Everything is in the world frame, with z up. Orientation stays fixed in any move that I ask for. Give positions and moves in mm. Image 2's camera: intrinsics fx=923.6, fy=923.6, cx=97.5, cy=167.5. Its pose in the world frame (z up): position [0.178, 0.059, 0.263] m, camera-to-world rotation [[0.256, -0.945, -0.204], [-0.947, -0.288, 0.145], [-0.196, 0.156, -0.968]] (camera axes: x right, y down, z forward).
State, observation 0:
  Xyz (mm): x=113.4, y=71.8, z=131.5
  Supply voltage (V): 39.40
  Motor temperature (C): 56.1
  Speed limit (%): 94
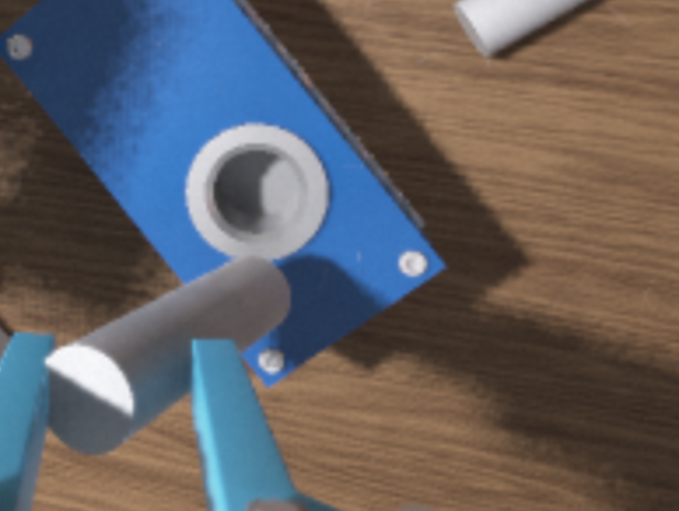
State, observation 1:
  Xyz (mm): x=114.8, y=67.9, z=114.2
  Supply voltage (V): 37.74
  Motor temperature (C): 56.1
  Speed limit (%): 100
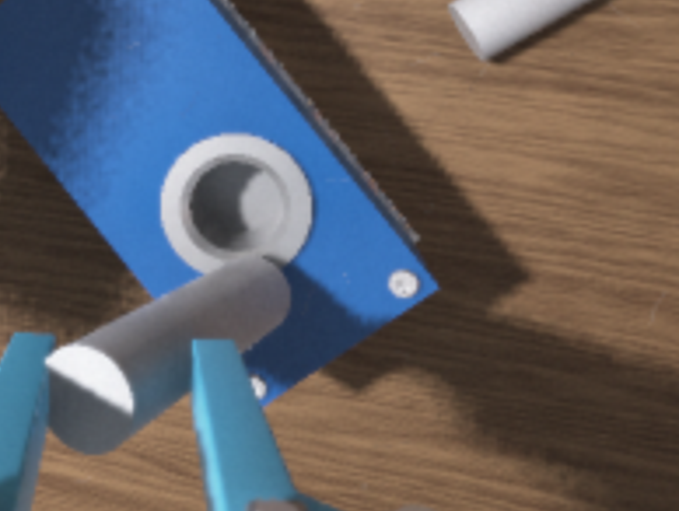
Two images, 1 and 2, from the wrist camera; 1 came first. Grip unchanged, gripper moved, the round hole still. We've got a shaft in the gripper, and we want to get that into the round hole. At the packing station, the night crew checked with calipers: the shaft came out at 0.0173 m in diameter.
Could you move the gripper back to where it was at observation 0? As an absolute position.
x=113.4, y=71.8, z=131.5
